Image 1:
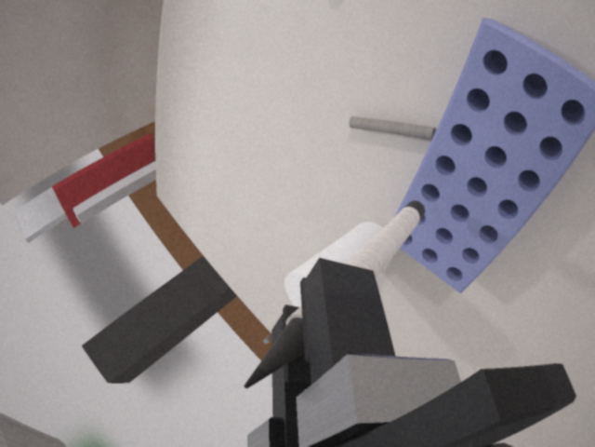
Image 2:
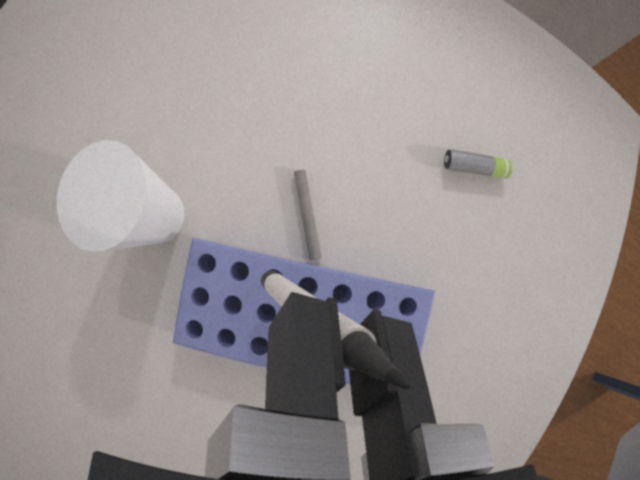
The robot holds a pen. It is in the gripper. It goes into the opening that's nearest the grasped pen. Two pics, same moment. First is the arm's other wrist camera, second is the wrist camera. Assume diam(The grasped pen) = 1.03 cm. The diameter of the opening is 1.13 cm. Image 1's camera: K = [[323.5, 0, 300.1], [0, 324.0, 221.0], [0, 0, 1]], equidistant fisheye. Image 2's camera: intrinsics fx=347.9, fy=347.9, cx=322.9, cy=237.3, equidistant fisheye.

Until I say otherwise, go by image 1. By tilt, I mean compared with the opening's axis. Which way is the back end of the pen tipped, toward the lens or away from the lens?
Toward the lens
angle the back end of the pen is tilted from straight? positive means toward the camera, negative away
+17°
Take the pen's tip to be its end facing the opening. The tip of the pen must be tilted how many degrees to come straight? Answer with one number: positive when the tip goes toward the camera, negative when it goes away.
+17°
